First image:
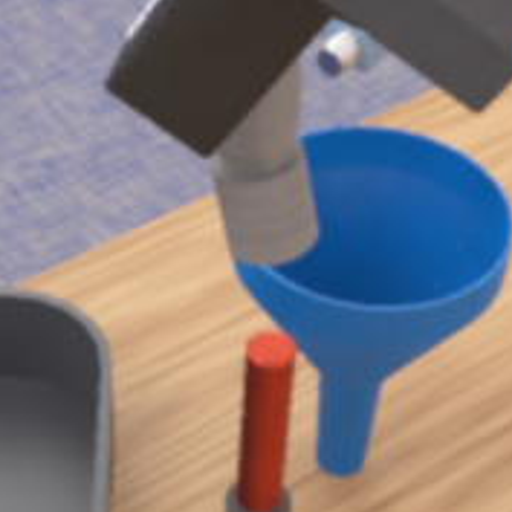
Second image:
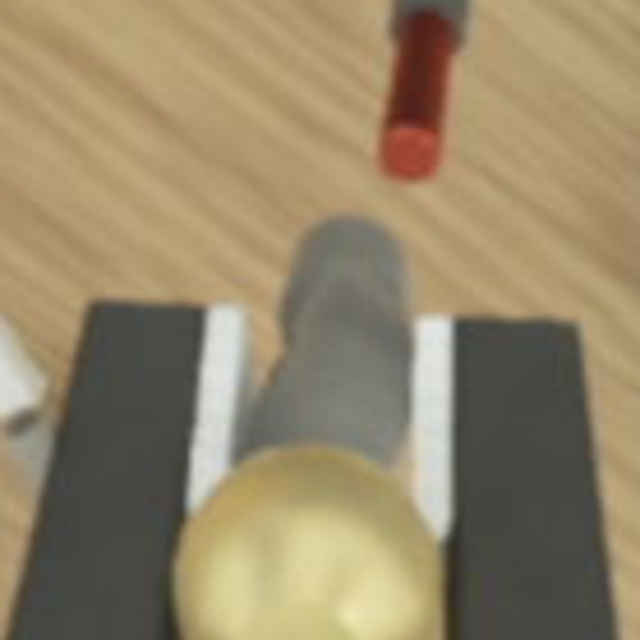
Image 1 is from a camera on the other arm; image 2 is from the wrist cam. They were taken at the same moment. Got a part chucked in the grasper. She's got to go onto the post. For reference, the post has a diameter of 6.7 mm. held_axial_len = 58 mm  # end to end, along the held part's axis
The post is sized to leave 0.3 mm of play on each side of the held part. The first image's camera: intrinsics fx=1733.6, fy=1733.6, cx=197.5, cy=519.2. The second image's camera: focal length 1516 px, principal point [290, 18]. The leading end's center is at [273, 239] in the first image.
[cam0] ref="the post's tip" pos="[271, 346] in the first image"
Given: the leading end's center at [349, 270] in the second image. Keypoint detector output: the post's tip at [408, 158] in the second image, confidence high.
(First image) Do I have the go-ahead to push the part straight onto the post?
No. Swing the part's back end 13 degrees right and 6 degrees to the near side, pivoting on its leading end. Move the part 1 mm right and 4 mm to the far side. Then push it straight on.
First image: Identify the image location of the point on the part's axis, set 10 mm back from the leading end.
[258, 167]
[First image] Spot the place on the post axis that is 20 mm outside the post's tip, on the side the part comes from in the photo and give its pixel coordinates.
[281, 226]
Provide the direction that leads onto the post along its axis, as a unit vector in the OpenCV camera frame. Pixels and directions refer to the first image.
[-0.03, 0.64, 0.77]
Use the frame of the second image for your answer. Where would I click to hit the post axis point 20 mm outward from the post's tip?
[391, 269]
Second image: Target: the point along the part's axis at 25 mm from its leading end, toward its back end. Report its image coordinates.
[333, 391]
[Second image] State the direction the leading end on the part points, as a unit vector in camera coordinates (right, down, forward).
[0.09, -0.20, 0.98]
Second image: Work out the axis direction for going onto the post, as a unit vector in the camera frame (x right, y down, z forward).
[0.14, -0.42, 0.89]
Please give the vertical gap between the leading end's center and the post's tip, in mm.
21
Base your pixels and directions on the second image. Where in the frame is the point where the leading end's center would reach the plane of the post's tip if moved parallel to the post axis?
[371, 153]
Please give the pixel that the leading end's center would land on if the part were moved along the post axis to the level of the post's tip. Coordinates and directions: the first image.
[262, 365]
